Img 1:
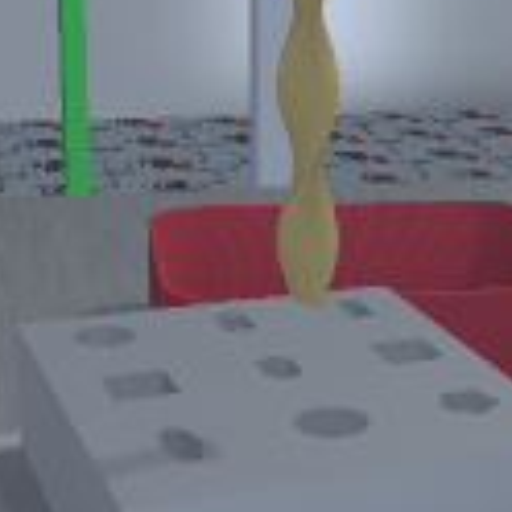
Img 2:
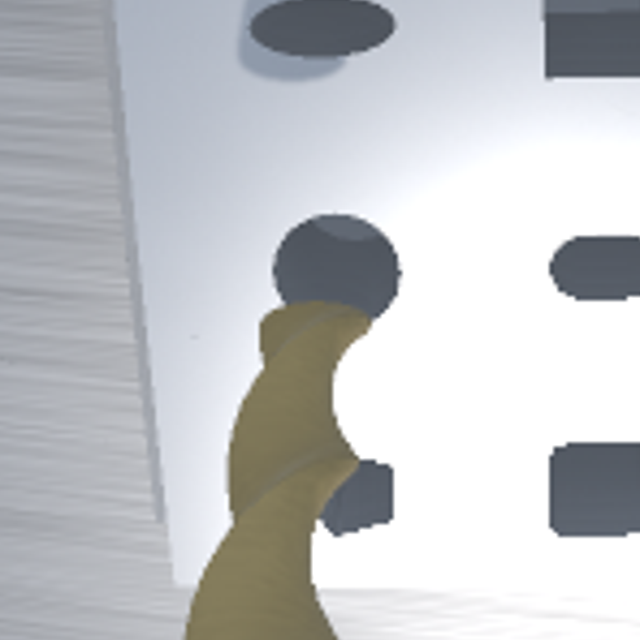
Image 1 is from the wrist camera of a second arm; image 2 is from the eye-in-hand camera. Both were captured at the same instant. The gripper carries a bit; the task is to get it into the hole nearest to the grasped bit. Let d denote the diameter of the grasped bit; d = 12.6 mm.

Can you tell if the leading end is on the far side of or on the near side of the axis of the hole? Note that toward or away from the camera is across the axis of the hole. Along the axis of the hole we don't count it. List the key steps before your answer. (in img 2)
Img 2: leading end at [316, 324], hole at [337, 273]
Img 1: leading end at [306, 297], hole at [331, 421]
Let g be the gap along the axis, d the offset away from img 2's camera, and s the offset to the right in img 2
s ≈ -1.2 mm
In img 2 it looks 6.1 mm out along the axis: 0.4 g + 0.92 d + 0.01 s = 6.1
In img 1 it looks 25.6 mm out along the axis: 0.92 g + 0.05 d + 0.39 s = 25.6
Solving: g = 28.7 mm, d = -5.8 mm
=> Near side

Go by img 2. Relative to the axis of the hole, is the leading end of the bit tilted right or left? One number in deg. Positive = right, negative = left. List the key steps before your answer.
Leading end at [316, 324]
50 mm back along its center line: [276, 565]
If it were straight, that would be at [263, 566]
The difference has a component of 12.6 px right
At about 11.73 px/mm, that's 12.6 / 11.73 = 1.1 mm
Its back end leans asin(1.1 / 50) = 1° that way, so its leading end points left
=> -1

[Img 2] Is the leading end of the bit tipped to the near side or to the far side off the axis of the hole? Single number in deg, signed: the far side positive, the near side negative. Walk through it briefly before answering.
Leading end at [316, 324]
50 mm back along its center line: [276, 565]
If it were straight, that would be at [263, 566]
The difference has a component of 4.0 px to the near side
At about 9.66 px/mm, that's 4.0 / 9.66 = 0.4 mm
Its back end leans asin(0.4 / 50) = 0° that way
=> 0

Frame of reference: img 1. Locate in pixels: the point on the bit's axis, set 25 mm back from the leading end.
[307, 180]

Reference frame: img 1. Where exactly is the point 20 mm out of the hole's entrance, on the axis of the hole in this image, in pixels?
[333, 334]

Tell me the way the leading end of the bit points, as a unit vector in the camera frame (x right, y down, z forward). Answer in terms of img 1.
[-0.04, 0.96, 0.26]

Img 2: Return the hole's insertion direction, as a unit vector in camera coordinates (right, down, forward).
[0.10, -0.35, 0.93]

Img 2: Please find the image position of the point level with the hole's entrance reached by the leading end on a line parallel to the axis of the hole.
[336, 229]

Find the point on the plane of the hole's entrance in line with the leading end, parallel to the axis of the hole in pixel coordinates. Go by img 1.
[304, 425]

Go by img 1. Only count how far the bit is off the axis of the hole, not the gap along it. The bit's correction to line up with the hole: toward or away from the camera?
Away

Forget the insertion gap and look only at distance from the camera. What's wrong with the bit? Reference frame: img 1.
Too close to the camera.

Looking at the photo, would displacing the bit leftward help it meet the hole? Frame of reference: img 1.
No

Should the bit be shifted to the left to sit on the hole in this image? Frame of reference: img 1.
No
